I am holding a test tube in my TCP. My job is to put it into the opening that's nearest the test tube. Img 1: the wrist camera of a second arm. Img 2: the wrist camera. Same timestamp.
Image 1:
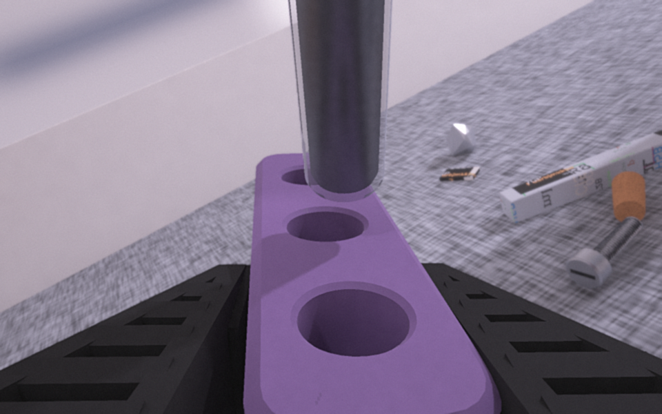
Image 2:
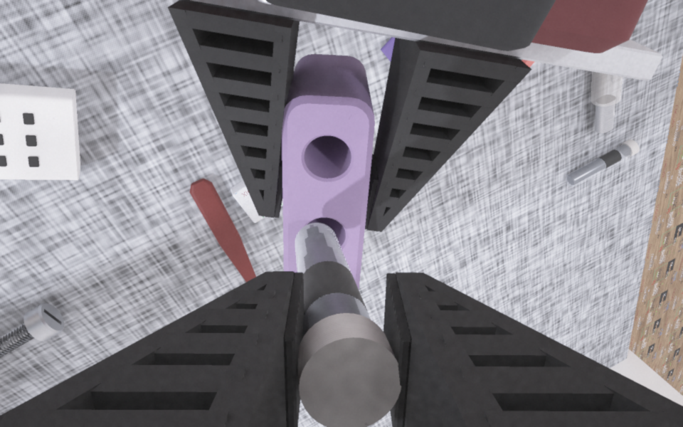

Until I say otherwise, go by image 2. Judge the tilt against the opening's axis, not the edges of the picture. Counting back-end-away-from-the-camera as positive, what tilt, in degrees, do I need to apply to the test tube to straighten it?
20 degrees
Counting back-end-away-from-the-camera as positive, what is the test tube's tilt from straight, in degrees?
-20 degrees
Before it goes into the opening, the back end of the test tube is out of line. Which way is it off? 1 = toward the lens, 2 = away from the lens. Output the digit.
1
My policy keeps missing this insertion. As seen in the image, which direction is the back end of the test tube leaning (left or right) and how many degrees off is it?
Right, 5 degrees
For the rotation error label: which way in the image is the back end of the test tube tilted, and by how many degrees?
Right, 5°
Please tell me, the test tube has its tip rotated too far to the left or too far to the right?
Too far to the left.
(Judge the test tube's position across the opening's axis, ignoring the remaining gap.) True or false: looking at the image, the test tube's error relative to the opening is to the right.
False
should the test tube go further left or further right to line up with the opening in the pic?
further right
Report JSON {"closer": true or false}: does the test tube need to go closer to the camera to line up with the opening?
{"closer": false}
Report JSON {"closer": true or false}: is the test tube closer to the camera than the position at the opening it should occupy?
{"closer": true}
